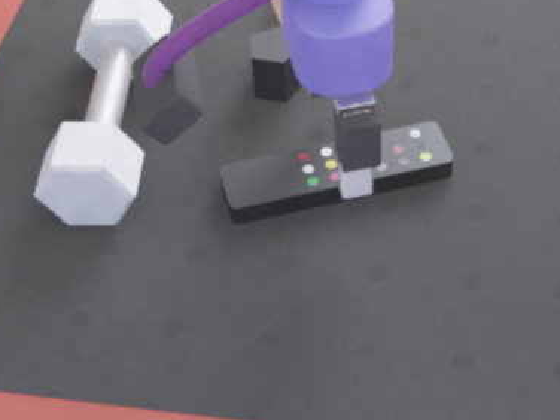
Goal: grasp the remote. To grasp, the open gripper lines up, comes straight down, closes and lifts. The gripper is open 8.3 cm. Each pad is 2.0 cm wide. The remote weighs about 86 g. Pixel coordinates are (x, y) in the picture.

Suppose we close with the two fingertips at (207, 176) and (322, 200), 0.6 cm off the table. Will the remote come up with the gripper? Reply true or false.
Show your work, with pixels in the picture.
Way in: a finger hits the remote at (327, 180).
Answer: false
